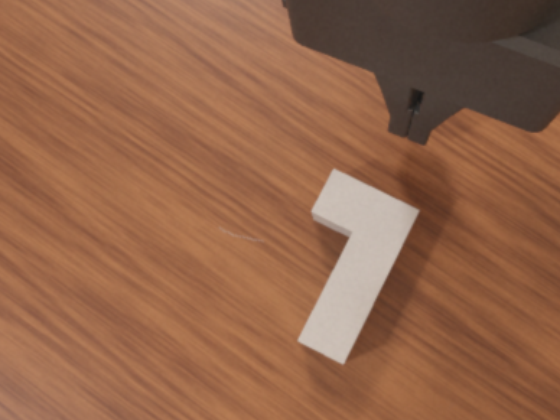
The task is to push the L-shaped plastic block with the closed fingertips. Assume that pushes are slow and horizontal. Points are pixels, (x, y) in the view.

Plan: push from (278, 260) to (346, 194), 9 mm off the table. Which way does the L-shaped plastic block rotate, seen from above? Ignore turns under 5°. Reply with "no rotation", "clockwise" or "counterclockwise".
clockwise
